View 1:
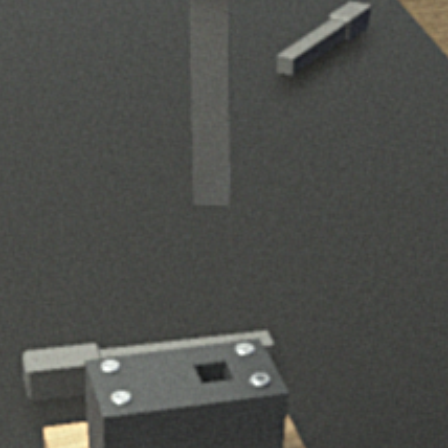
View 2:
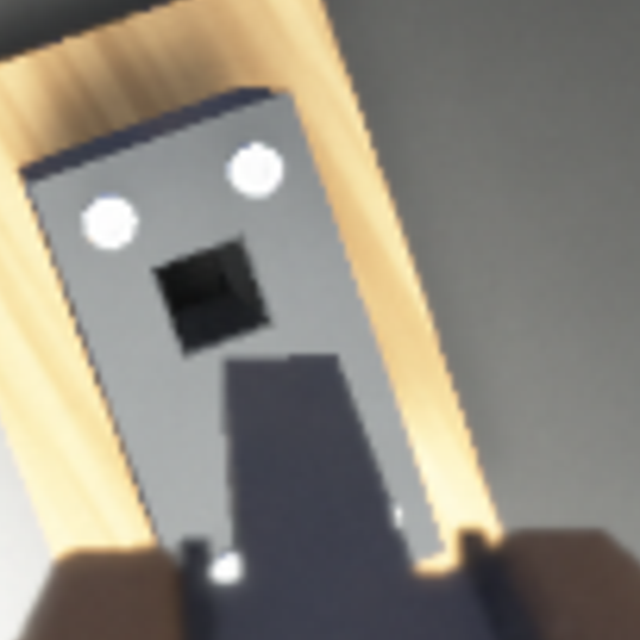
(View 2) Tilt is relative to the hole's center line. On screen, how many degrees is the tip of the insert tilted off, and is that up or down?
3°, up
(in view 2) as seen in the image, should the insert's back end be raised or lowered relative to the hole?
it should be raised.
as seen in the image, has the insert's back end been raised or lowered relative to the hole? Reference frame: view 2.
it's been lowered.
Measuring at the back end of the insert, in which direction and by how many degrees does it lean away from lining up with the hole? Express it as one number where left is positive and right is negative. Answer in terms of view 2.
+7°
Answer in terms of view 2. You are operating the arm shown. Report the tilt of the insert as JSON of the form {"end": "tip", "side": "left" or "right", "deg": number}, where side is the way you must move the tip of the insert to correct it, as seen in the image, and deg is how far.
{"end": "tip", "side": "left", "deg": 7}
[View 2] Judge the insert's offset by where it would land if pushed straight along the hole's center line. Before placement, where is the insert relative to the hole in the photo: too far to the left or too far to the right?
It's too far to the left.
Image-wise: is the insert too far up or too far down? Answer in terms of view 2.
Too far down
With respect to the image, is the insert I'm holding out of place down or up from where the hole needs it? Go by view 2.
down
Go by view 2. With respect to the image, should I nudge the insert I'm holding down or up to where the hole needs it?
up
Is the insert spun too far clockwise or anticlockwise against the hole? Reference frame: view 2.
clockwise
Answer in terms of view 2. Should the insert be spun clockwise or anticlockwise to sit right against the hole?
anticlockwise
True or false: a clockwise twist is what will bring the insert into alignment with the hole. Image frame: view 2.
False
